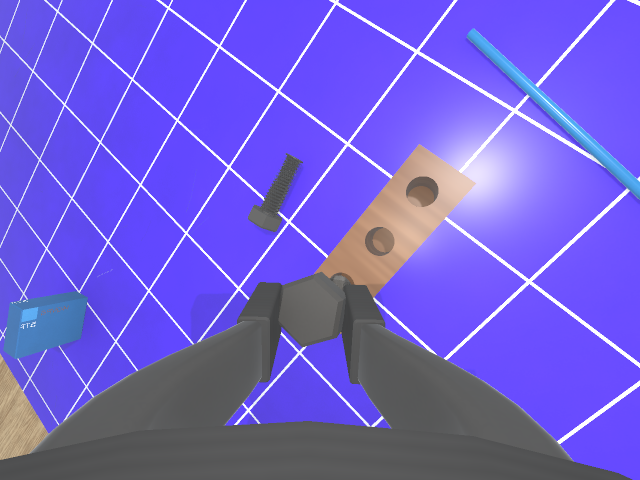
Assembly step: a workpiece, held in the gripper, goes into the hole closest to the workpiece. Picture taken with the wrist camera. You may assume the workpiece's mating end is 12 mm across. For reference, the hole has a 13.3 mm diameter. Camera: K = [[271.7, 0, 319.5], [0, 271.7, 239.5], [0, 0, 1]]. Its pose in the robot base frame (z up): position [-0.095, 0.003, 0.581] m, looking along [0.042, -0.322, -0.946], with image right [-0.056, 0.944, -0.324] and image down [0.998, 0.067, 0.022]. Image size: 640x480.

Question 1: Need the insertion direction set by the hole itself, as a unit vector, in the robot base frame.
[0.00, 0.00, -1.00]
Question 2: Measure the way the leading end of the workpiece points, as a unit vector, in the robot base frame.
[0.05, -0.05, -1.00]
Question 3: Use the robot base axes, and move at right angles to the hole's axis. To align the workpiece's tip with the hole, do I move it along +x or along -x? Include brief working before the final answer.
Move right ≈ -1.7 mm, along [-0.06, 1.00, 0.00]
Move toward the bottom of the picture ≈ 1.0 mm, along [1.00, 0.06, 0.00]
x: -1.7 × -0.06 + 1.0 × 1.0 = 1.1 mm
Answer: +x
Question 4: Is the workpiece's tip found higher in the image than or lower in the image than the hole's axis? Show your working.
Leading end at (339, 288), hole at (341, 286)
Gap along the axis ≈ 10.1 mm
Pushed straight in, it lands at (344, 284)
Its miss has a component of 2.0 px toward the top of the picture
Scale that way ≈ 2.09 px/mm
Offset = 2.0 / 2.09 = 1.0 mm
Answer: higher
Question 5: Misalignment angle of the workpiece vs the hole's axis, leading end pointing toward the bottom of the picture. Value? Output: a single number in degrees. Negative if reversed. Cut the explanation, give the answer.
3
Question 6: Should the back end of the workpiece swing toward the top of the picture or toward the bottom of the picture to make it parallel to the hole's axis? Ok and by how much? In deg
down, 3 degrees
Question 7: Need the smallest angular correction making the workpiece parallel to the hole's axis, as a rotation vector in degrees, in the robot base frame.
[3, 3, 0]
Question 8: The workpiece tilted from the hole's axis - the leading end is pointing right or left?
left
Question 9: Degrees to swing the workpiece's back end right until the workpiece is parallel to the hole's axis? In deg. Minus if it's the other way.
-3
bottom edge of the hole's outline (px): (341, 300)
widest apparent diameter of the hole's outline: 28 px
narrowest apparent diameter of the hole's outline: 26 px
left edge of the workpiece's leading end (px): (326, 287)
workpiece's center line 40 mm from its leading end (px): (312, 308)
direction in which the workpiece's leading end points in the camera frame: [0.27, 0.03, 0.96]
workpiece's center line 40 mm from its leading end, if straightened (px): (305, 313)
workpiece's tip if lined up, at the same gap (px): (335, 290)
